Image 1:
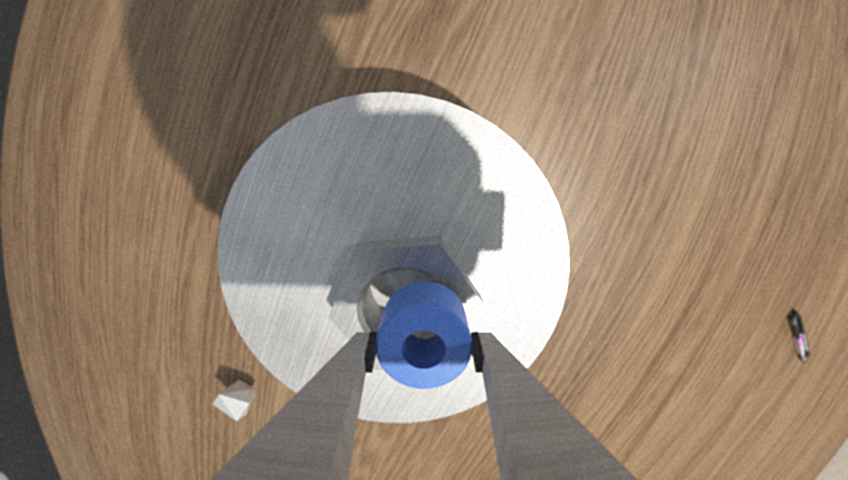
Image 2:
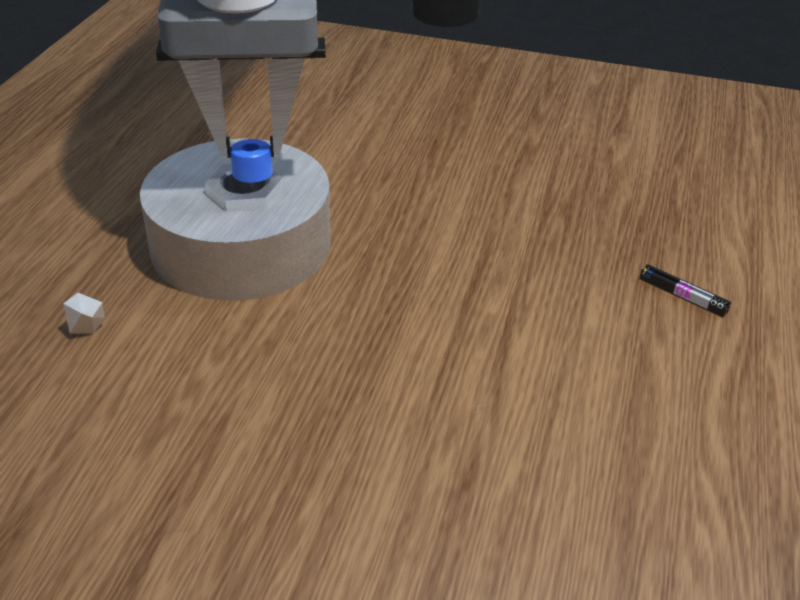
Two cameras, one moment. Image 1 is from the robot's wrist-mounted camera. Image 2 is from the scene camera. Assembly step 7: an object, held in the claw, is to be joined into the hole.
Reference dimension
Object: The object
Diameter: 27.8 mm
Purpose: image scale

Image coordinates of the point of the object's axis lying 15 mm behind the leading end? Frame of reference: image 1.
[424, 342]
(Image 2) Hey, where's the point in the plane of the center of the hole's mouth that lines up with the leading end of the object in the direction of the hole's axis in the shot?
[253, 180]
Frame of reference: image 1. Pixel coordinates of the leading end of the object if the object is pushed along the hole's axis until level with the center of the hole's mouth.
[424, 312]
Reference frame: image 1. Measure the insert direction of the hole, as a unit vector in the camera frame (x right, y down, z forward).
[0.00, -0.30, 0.96]
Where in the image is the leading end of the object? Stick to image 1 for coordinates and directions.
[424, 321]
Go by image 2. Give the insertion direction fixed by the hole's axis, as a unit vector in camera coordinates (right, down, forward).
[-0.02, 0.77, 0.64]
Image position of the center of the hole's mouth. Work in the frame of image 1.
[405, 312]
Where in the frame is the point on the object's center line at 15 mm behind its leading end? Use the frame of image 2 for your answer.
[250, 153]
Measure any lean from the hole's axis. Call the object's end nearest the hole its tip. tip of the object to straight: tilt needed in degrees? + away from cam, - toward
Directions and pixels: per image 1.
-4°
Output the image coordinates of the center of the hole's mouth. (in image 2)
[243, 180]
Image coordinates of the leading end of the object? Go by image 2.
[252, 172]
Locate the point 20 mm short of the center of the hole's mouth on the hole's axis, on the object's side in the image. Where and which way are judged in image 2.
[241, 156]
